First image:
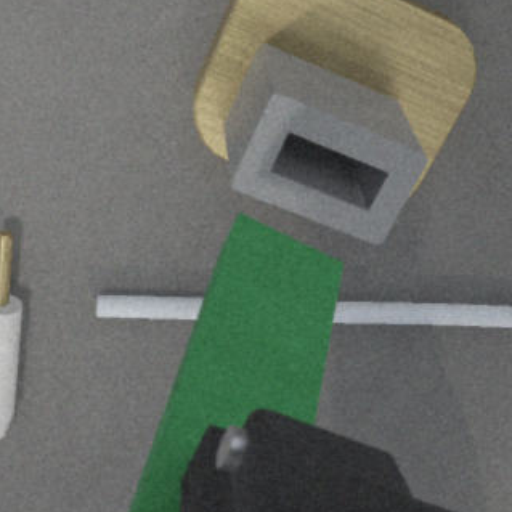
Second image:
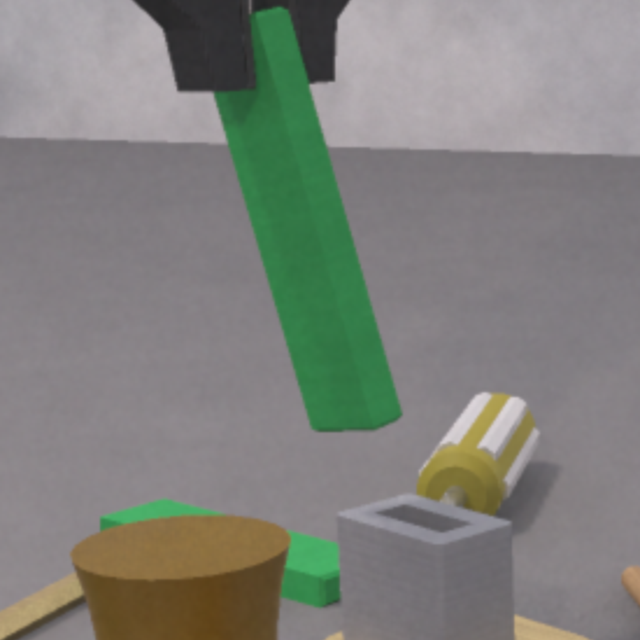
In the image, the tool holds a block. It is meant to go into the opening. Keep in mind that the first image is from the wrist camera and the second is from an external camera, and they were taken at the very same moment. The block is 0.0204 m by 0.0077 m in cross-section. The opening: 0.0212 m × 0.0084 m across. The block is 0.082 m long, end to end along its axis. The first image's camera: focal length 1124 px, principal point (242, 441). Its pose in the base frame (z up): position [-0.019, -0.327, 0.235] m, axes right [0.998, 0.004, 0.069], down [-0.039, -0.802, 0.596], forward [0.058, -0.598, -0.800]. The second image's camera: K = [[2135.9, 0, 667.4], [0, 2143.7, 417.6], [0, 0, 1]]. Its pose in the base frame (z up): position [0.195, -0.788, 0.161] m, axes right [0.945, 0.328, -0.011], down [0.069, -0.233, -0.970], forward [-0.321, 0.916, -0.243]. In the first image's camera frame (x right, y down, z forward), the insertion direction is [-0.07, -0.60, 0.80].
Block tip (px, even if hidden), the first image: (283, 251)
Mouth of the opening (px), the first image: (329, 172)
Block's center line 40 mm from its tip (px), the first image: (247, 385)
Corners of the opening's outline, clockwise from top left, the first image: (288, 131), (389, 173), (368, 211), (269, 171)
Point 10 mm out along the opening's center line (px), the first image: (336, 194)
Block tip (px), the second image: (357, 426)
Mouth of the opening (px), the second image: (423, 518)
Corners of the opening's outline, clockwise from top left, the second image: (373, 512), (405, 504), (473, 523), (442, 533)
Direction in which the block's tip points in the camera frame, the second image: [0.24, 0.95, 0.21]
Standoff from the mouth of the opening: 19.8 mm
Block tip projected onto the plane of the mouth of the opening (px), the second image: (362, 522)
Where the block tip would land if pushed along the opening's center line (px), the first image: (273, 203)
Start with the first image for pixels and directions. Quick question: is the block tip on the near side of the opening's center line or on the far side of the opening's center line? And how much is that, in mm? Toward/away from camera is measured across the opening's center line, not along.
Far side, 3.0 mm
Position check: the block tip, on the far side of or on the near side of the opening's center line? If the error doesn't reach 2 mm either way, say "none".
Far side
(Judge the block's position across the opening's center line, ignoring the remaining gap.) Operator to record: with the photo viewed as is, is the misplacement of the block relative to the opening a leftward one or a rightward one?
Leftward
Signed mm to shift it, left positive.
-11.8 mm
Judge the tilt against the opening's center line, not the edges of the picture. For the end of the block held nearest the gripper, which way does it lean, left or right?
left
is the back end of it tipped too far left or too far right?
left
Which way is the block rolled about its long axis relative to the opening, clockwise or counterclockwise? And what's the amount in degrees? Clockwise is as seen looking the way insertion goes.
0.0°
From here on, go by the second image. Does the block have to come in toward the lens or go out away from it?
out
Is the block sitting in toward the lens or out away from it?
in
